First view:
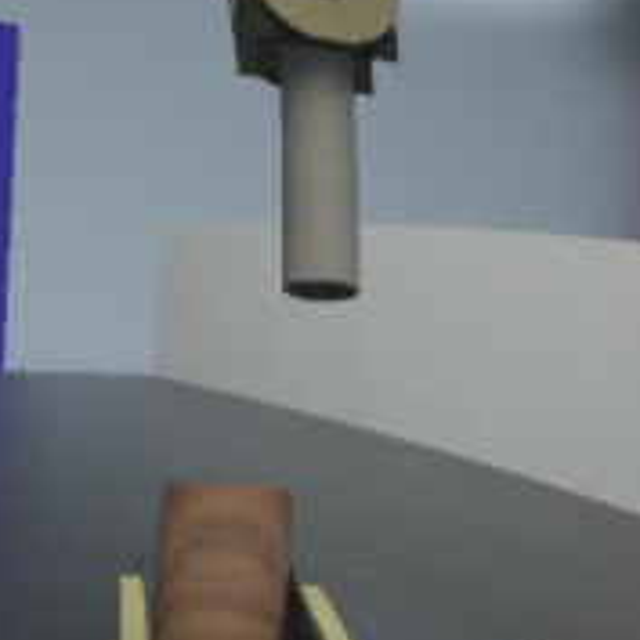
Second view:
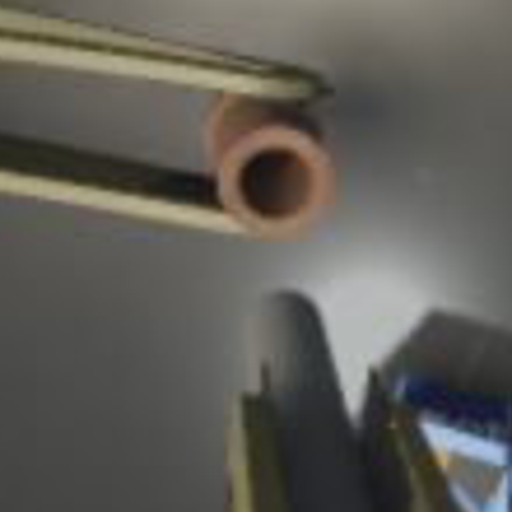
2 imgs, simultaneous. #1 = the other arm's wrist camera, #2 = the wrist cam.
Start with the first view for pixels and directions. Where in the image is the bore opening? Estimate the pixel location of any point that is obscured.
(228, 489)
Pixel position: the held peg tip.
(320, 291)
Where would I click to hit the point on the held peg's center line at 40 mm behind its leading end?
(314, 51)
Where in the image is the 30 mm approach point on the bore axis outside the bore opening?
(236, 279)
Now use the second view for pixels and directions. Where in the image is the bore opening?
(275, 183)
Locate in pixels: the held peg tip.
(284, 326)
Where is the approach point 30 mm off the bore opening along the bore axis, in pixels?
(293, 244)
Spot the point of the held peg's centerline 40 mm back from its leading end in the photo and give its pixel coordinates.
(311, 466)
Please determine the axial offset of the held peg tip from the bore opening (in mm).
30 mm
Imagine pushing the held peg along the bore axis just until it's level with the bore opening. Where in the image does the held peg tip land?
(269, 256)
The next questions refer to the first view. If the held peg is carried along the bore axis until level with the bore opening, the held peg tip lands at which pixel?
(313, 497)
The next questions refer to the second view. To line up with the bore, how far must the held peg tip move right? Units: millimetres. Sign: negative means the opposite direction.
4
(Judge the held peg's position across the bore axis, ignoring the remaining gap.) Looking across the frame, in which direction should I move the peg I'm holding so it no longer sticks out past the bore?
To the right.
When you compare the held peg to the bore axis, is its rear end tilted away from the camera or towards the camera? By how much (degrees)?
0°
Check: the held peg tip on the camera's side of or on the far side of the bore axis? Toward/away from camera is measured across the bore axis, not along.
far side
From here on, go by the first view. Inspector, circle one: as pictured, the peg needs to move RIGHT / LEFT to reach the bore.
Left
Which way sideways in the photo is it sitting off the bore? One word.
right
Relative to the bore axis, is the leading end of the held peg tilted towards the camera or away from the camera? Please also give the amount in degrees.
0°
